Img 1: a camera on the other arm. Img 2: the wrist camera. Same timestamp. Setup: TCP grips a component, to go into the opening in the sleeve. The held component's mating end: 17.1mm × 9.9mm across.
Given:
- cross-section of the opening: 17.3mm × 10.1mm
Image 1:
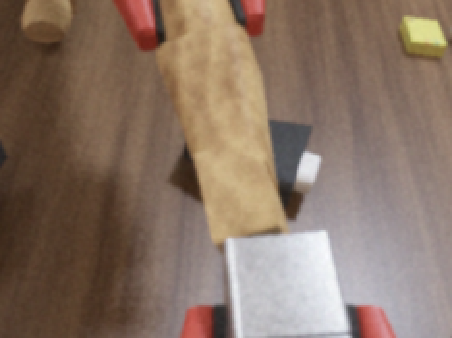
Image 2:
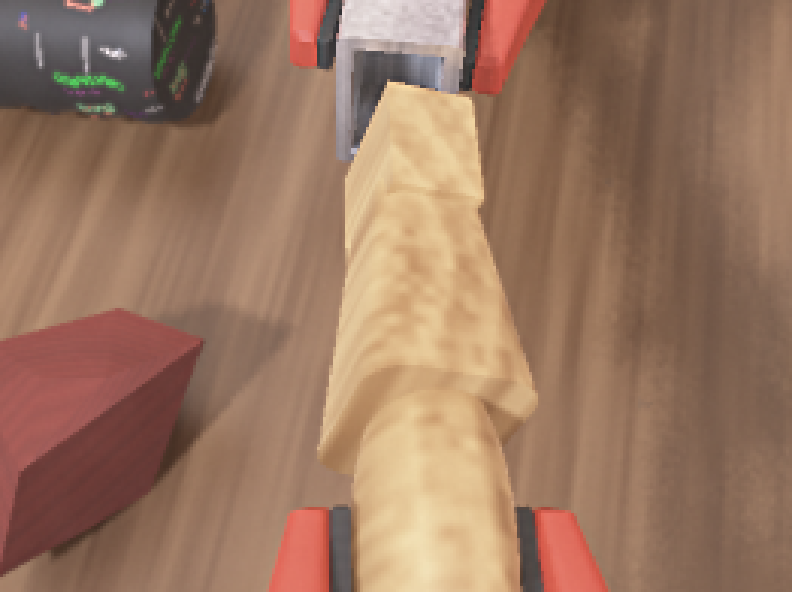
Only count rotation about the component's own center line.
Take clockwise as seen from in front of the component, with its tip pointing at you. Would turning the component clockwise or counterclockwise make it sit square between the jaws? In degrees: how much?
15 deg clockwise
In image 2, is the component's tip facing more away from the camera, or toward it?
away
